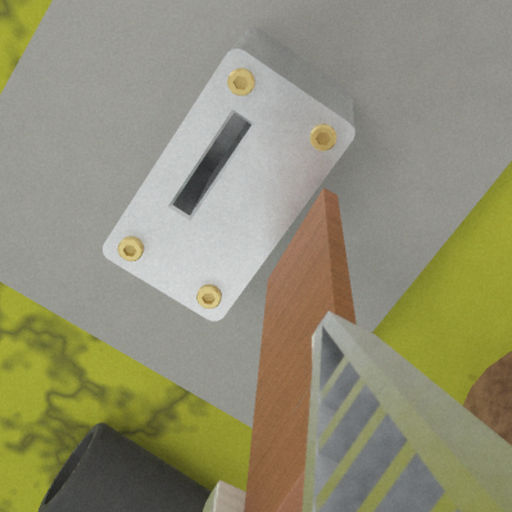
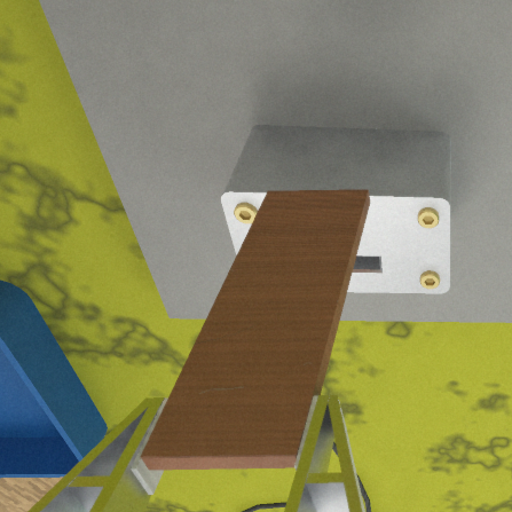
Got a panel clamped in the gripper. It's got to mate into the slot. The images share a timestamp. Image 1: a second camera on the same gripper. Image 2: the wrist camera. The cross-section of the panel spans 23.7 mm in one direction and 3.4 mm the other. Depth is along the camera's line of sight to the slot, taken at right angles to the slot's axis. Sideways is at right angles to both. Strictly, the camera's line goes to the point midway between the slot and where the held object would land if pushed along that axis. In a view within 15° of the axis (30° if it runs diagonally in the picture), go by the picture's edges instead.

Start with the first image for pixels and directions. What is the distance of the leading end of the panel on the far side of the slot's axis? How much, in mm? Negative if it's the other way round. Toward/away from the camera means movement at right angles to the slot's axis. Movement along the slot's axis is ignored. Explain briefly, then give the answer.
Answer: The first image: tip at [302, 237], slot at [210, 166]
The second image: tip at [319, 196], slot at [332, 263]
Let g be the gap along the axis, d the offset away from the first image's camera, and s the offset to the right in the first image
s ≈ 22.7 mm
In the first image it looks 4.2 mm out along the axis: 0.34 g + 0.92 d - 0.2 s = 4.2
In the second image it looks -14.9 mm out along the axis: 0.63 g - 0.42 d - 0.65 s = -14.9
Solving: g = 4.9 mm, d = 7.7 mm
So: 7.7
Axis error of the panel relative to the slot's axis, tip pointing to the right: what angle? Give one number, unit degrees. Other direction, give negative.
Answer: -2
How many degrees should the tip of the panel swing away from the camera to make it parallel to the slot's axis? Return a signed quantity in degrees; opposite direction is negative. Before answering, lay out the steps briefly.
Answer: If it were straight, the panel would be seen about 23° from end-on
It's seen about 22° from end-on
Its tail end leans 23 - 22 = 1° nearer to the camera, so its tip points further from the camera
So: -1
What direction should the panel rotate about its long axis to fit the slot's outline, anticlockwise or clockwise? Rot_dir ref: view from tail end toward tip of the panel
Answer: clockwise
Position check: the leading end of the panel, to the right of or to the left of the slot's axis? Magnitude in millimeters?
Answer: right, 22.7 mm
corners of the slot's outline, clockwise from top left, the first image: [233, 113], [251, 125], [189, 217], [171, 206]
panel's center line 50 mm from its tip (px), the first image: [302, 363]
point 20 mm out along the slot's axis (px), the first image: [193, 199]
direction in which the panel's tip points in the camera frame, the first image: [-0.03, -0.30, 0.95]
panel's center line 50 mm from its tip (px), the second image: [267, 339]
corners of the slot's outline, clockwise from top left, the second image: [283, 256], [378, 257], [380, 271], [286, 269]
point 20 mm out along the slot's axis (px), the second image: [322, 313]
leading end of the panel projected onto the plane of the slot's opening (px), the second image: [322, 185]
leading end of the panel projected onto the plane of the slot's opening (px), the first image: [303, 228]
